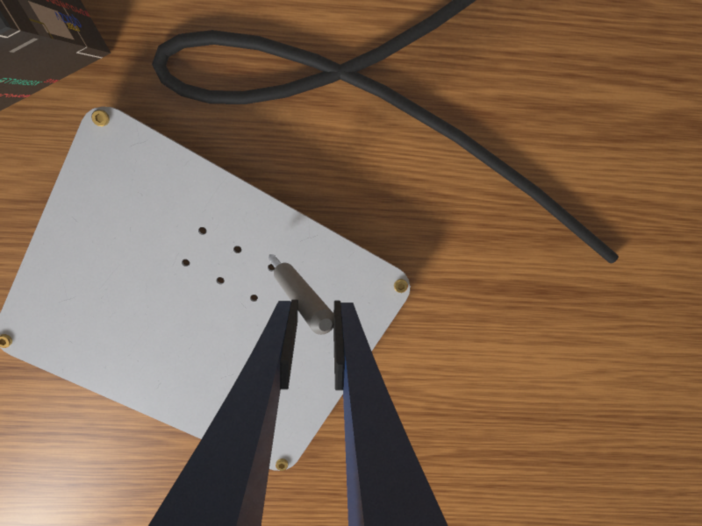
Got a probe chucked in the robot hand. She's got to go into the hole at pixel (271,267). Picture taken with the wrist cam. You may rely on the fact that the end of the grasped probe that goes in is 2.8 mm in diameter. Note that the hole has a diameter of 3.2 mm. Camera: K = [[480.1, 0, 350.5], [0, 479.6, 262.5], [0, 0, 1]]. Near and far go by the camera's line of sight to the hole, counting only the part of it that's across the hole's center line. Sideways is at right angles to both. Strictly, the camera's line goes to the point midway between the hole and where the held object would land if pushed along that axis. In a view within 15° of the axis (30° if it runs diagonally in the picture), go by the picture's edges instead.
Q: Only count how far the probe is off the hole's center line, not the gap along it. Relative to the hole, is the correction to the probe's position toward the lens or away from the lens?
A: Away from the lens
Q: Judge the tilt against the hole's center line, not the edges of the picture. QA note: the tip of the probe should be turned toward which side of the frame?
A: Right
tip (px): (269, 254)
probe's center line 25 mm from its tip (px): (286, 275)
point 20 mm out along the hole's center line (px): (265, 285)
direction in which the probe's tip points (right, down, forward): [-0.37, -0.29, 0.88]
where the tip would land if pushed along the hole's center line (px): (271, 250)
